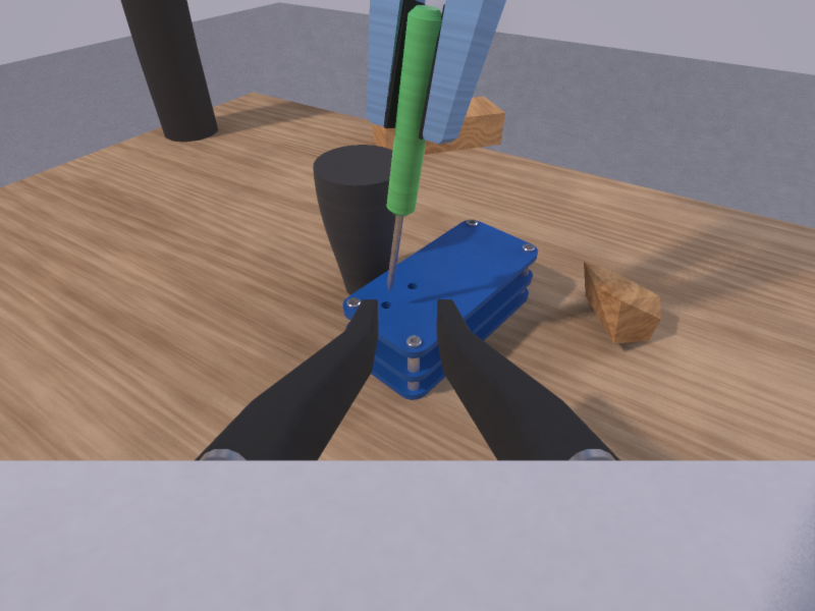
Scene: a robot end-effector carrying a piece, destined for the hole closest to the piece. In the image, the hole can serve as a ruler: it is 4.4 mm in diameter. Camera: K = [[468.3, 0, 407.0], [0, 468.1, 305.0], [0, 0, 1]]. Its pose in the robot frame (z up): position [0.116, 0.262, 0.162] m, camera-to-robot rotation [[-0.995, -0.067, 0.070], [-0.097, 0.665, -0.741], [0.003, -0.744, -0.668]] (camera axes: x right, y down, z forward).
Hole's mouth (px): [386, 305]
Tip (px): [389, 292]
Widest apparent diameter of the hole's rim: 10 px
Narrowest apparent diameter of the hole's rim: 7 px
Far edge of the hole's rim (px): [386, 301]
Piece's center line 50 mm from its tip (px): [404, 180]
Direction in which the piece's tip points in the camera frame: [-0.13, 0.74, 0.66]
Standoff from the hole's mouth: 8.5 mm
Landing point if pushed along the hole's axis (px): [390, 307]
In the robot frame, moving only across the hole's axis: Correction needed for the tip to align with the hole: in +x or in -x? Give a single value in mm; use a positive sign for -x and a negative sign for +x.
-1.8
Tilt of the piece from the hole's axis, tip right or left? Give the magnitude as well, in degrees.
Left, 7°
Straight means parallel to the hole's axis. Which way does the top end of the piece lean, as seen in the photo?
Right
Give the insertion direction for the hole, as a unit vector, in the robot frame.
[0.00, 0.00, -1.00]
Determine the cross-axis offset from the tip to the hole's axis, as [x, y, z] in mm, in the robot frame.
[1.8, -1.3, 0.0]
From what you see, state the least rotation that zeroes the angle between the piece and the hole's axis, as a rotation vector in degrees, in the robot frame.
[-1, 7, 0]
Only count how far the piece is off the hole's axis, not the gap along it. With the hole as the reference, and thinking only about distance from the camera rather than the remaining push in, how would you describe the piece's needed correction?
Further from the camera
